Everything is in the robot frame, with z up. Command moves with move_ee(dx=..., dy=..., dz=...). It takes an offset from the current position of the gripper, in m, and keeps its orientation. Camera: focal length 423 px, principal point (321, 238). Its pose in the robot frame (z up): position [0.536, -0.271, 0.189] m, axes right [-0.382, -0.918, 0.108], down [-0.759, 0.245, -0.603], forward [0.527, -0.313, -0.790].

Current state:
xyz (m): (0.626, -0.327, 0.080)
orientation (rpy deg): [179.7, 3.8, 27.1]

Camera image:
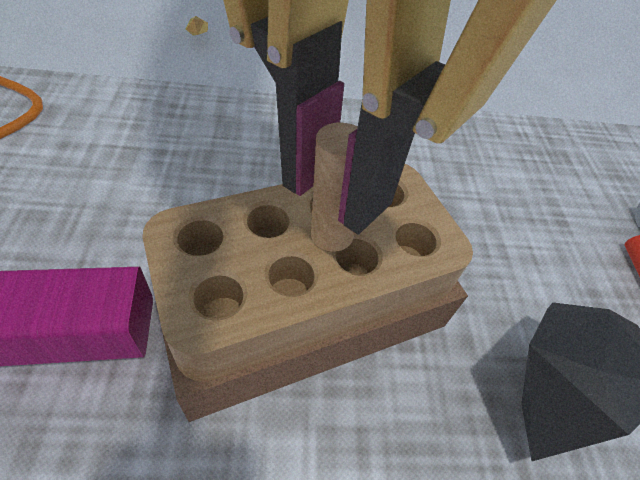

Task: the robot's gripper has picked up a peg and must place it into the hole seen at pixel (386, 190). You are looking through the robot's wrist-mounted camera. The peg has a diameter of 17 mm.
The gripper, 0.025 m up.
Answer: move_ee(dx=0.000, dy=0.000, dz=0.025)
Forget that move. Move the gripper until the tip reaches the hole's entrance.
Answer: move_ee(dx=0.016, dy=-0.034, dz=-0.001)
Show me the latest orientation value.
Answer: [179.7, 3.8, 27.1]
